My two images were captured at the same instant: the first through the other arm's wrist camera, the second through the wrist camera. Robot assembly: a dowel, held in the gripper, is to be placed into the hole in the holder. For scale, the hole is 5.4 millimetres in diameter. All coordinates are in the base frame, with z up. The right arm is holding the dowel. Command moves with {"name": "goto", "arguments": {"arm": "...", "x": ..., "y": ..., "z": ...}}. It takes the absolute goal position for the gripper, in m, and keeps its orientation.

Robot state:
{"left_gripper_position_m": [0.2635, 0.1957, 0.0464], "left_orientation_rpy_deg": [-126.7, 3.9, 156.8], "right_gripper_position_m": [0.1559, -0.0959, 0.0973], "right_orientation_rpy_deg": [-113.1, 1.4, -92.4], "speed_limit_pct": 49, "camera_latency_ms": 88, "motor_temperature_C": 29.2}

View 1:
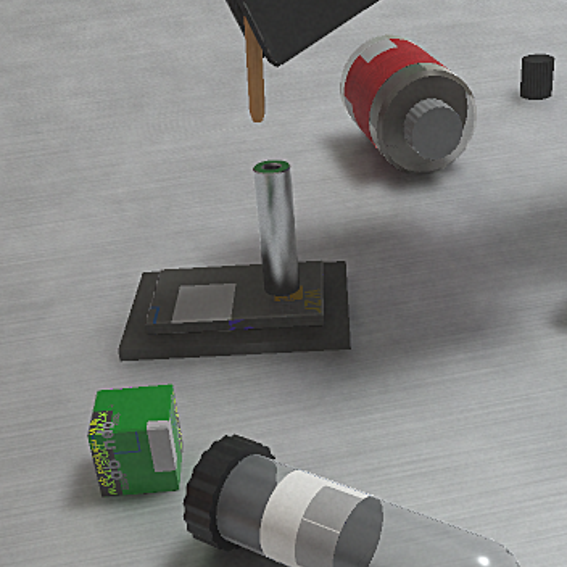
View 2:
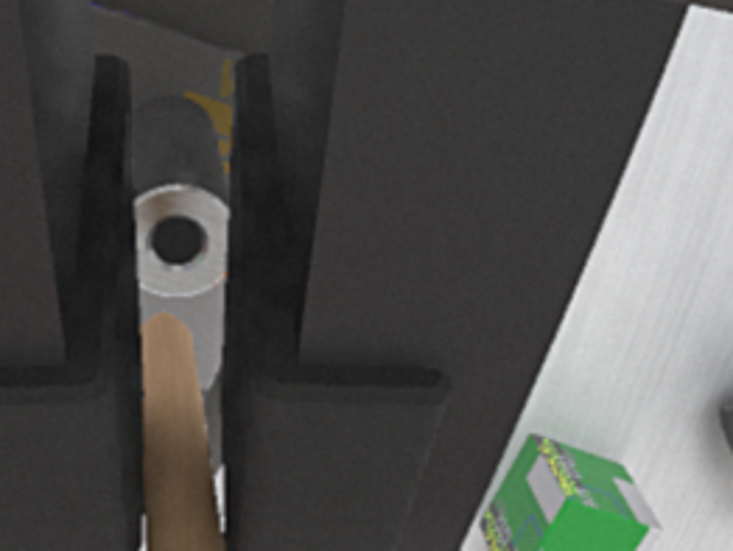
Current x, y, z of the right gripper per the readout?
[0.1559, -0.0959, 0.0973]
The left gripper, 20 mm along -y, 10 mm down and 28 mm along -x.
{"name": "goto", "arguments": {"arm": "left", "x": 0.2355, "y": 0.1757, "z": 0.0364}}
